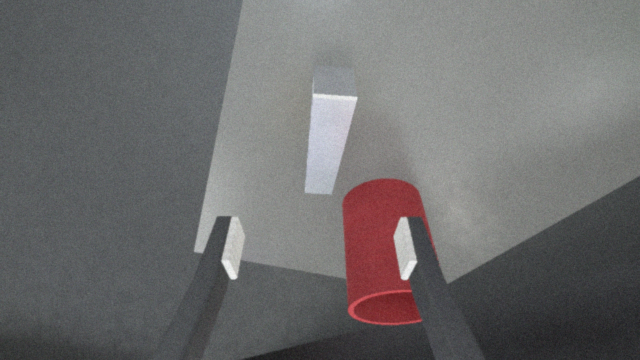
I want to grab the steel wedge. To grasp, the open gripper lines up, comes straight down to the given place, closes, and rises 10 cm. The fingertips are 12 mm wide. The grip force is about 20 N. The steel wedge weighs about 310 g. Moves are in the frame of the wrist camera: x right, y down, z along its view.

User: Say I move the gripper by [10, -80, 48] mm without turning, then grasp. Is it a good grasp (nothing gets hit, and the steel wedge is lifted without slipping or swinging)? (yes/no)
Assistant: no

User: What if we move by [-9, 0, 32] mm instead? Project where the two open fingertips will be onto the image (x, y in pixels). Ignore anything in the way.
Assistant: [239, 215] and [358, 216]

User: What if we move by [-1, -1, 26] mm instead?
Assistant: [254, 213] and [378, 214]

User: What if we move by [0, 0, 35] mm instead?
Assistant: [261, 214] and [377, 215]

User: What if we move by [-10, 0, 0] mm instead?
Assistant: [212, 226] and [366, 226]
